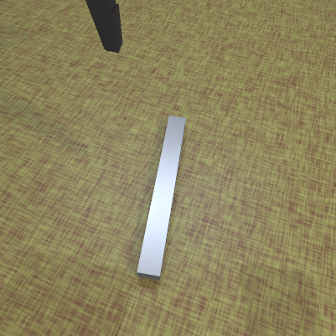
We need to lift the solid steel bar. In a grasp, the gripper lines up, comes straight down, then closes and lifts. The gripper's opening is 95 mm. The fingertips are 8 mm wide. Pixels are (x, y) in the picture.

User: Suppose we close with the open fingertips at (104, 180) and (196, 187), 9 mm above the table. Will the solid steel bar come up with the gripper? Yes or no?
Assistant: Yes
